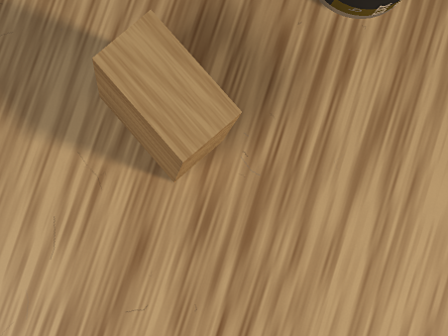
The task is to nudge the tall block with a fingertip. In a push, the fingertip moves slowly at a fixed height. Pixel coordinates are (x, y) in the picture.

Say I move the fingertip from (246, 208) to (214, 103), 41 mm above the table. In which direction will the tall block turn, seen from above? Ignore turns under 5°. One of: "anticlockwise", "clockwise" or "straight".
anticlockwise

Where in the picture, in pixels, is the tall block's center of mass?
(163, 103)
